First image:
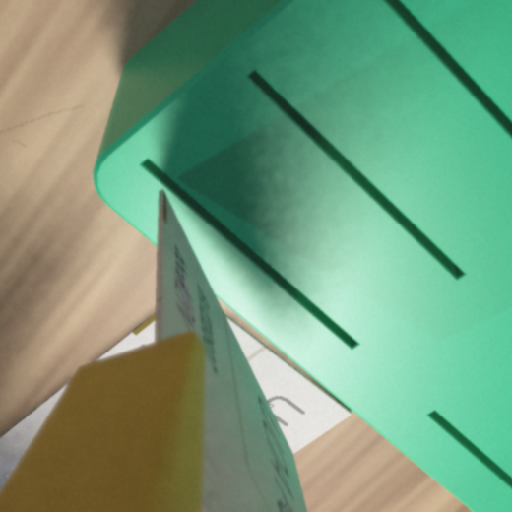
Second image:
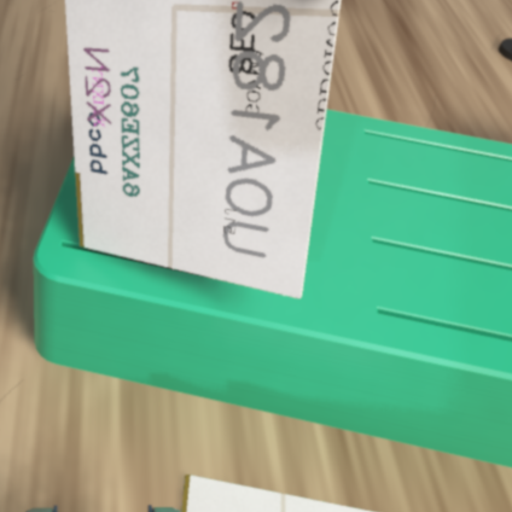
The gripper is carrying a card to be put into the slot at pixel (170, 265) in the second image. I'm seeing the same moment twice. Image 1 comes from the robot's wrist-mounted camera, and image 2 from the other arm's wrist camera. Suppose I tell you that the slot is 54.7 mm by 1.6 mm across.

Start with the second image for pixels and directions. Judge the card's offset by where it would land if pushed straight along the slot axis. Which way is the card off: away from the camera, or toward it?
toward
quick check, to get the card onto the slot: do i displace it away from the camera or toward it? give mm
away from the camera, 9 mm
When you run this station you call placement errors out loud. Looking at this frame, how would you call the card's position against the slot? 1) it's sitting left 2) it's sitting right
2
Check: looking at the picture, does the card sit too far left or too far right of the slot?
Too far right
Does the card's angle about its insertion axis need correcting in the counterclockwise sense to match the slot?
Yes.
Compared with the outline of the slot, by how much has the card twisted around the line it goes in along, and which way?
Clockwise, 19.1°.
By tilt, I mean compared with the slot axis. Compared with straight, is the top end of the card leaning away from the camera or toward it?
Away
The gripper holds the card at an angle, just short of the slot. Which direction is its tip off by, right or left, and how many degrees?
Right, 10.3 degrees
